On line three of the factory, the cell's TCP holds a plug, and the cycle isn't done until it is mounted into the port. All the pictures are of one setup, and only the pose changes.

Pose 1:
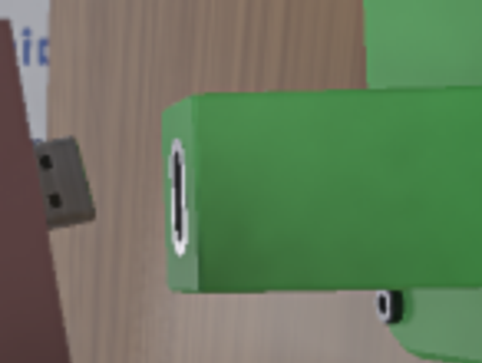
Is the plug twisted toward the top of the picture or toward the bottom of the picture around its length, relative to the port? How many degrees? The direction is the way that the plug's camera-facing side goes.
12 degrees up
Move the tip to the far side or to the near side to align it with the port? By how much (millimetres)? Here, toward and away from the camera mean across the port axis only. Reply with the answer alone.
0.3 mm to the far side
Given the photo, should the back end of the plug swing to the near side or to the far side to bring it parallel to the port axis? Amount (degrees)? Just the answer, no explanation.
0 degrees
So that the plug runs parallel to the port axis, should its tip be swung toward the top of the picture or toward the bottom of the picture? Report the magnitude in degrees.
11 degrees down
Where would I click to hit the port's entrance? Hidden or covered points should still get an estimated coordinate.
(178, 197)

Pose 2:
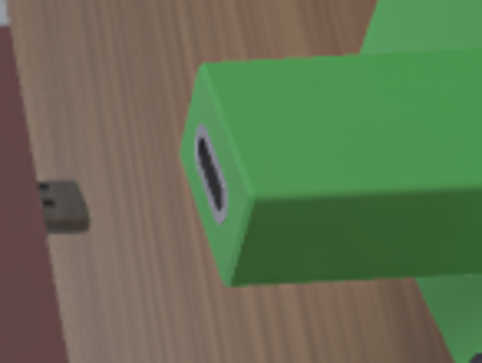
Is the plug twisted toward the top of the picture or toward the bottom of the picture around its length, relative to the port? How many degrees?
21 degrees up
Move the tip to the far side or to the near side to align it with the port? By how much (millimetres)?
2.5 mm to the near side
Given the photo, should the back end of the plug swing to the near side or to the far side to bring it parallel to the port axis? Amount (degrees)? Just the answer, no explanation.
2 degrees to the near side
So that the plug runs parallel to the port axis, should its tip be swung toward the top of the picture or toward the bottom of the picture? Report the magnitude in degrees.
0 degrees
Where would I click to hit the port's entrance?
(210, 173)

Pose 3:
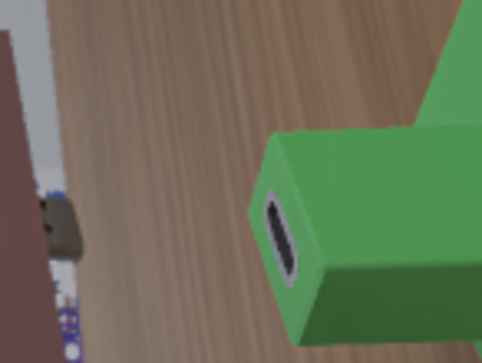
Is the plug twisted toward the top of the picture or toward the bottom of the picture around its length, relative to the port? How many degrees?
10 degrees up
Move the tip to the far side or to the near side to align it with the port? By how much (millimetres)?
2.3 mm to the far side
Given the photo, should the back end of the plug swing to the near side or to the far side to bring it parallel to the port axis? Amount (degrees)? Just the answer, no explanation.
6 degrees to the far side
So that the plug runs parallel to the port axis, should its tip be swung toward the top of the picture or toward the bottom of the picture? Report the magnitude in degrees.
7 degrees up
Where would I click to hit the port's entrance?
(280, 237)

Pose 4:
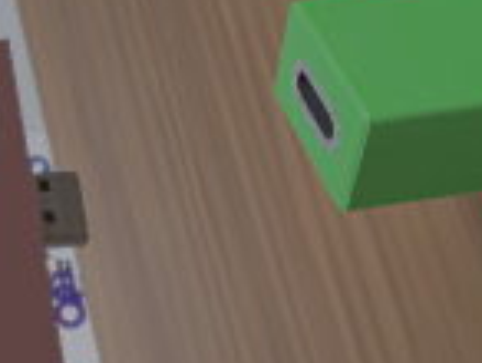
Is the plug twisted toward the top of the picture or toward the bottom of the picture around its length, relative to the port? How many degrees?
5 degrees down
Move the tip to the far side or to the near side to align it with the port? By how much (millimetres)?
1.2 mm to the far side
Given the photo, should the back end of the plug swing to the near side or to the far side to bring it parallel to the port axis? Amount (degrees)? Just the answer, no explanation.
1 degree to the near side
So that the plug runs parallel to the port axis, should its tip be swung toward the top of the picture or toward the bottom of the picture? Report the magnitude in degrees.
7 degrees up
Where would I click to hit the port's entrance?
(315, 105)

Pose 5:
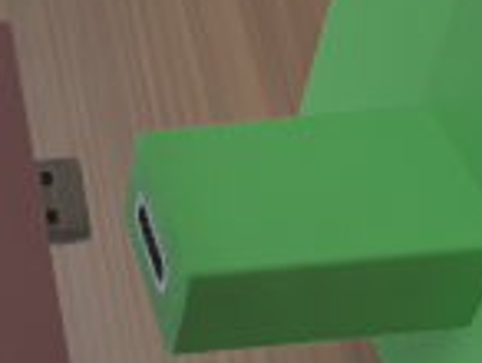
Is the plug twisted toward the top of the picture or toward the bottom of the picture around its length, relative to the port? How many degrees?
24 degrees down
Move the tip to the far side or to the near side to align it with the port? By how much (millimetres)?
2.1 mm to the near side
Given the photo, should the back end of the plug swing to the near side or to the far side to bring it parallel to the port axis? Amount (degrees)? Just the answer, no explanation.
0 degrees
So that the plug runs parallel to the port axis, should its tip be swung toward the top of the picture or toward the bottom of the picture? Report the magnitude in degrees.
1 degree up
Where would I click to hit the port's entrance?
(151, 242)

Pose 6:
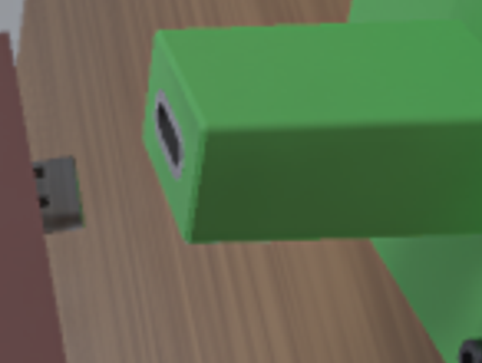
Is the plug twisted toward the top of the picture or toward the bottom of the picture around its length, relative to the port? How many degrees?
12 degrees down
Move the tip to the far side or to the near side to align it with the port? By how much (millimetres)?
3.2 mm to the near side
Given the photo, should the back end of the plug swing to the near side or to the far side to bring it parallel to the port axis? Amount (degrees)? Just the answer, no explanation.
10 degrees to the near side
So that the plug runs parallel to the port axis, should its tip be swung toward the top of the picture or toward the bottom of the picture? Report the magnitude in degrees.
7 degrees down
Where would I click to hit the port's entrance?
(168, 133)

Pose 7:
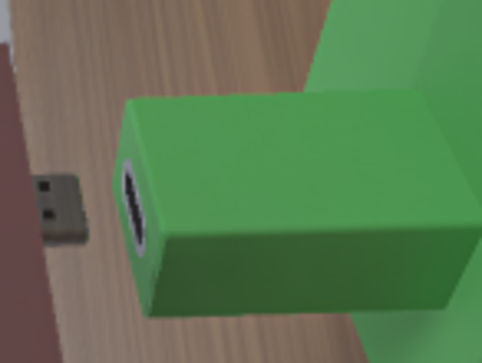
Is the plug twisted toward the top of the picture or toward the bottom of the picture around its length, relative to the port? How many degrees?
0 degrees
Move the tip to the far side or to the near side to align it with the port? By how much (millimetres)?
0.0 mm
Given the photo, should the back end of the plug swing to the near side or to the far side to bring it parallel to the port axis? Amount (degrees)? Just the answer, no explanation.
0 degrees
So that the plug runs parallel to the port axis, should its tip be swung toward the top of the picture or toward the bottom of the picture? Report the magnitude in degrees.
0 degrees
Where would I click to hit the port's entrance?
(134, 206)

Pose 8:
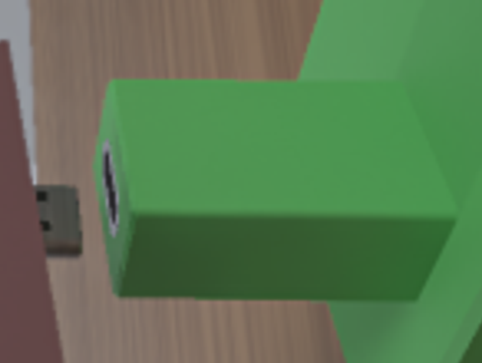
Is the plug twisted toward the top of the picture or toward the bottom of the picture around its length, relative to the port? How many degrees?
1 degree down
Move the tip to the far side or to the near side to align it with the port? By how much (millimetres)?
0.9 mm to the far side
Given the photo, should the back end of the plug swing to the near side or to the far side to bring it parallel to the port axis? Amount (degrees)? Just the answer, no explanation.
0 degrees
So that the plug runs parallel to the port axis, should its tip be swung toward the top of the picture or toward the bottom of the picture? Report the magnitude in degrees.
2 degrees up
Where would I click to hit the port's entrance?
(110, 186)
